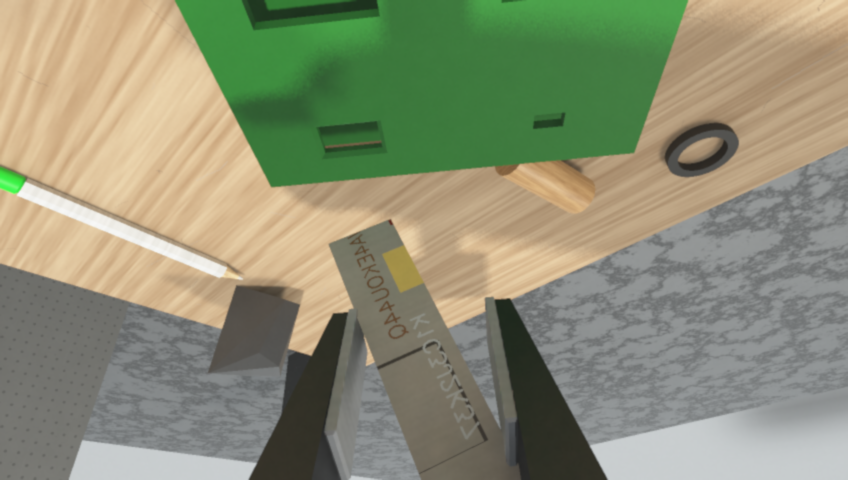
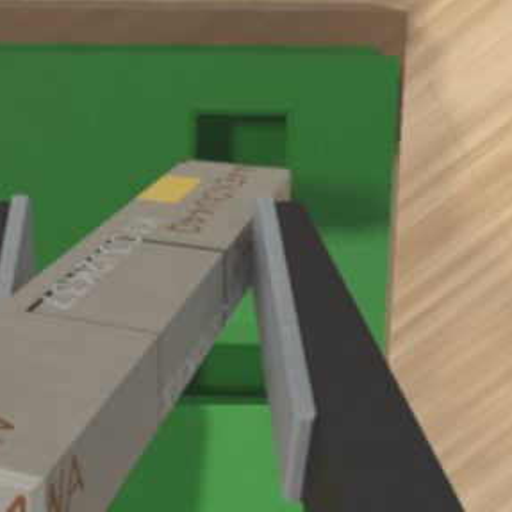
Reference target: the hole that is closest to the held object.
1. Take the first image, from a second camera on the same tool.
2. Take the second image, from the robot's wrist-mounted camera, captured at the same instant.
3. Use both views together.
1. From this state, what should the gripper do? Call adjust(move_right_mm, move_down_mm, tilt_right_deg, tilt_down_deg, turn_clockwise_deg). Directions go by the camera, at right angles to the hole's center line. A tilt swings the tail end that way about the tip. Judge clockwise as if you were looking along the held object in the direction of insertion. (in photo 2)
adjust(4.2, 0.3, 21, -2, 1)
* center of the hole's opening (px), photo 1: x=349, y=140
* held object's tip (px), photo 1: x=362, y=240
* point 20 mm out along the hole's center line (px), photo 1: x=346, y=200
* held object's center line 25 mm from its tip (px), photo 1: x=405, y=334
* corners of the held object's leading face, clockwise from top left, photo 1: x=330, y=242, x=387, y=219, x=392, y=238, x=338, y=260
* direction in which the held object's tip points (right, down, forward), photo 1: [-0.39, -0.71, 0.59]
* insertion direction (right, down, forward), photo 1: [-0.04, -0.81, 0.58]
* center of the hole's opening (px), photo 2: x=241, y=142
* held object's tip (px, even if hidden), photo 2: x=236, y=191
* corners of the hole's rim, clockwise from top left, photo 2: x=196, y=115, x=288, y=116, x=286, y=168, x=195, y=167
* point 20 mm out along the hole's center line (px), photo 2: x=257, y=172
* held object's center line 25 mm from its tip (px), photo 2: x=175, y=258
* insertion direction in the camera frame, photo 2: [0.00, -0.15, 0.99]
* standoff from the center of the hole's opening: 31.5 mm
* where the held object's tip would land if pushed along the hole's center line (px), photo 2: x=216, y=140
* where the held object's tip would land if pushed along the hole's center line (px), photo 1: x=366, y=139
